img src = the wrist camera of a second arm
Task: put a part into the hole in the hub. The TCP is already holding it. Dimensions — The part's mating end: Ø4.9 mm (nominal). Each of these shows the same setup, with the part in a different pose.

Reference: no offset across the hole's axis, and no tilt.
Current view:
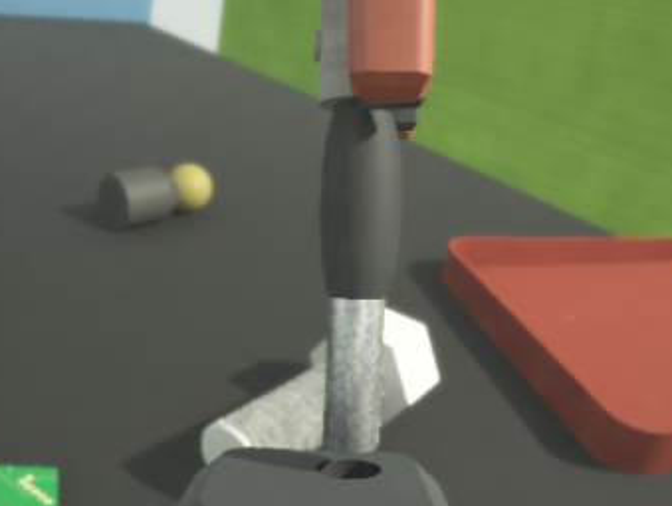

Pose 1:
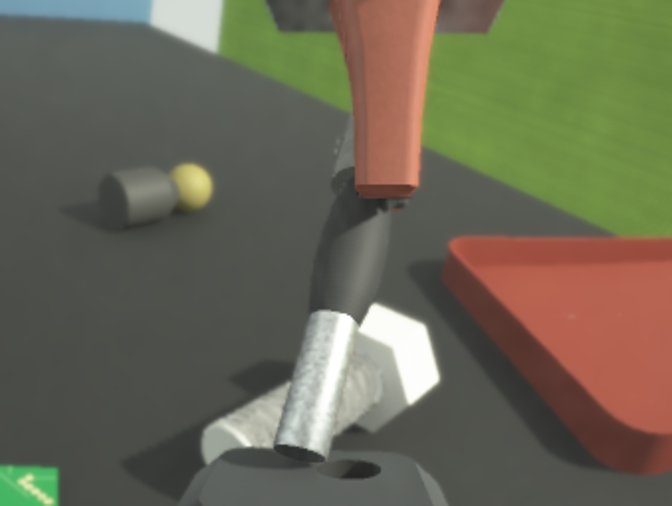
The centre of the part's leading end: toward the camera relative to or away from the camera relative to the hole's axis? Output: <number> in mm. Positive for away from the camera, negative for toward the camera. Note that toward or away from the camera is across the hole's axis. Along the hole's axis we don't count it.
-1
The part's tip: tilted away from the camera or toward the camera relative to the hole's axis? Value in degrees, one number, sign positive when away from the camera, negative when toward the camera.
-33.5
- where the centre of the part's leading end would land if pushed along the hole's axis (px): (298, 469)

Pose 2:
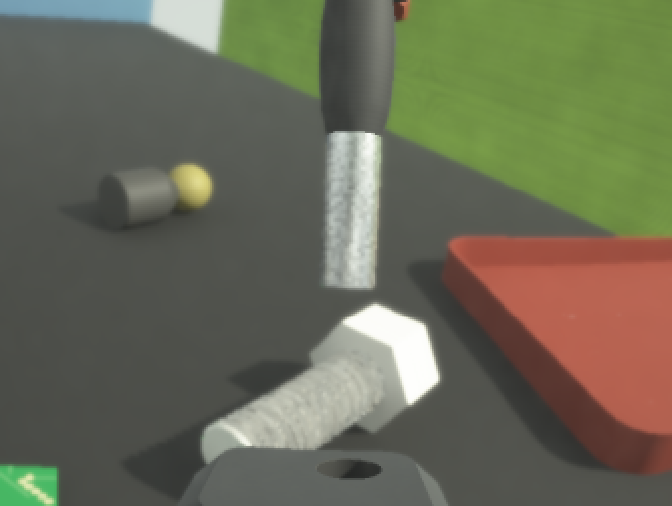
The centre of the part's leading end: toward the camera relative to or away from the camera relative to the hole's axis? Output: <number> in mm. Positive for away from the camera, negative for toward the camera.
1
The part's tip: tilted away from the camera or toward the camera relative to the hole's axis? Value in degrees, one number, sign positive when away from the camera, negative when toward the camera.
-1.7
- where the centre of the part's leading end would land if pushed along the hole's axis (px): (337, 464)
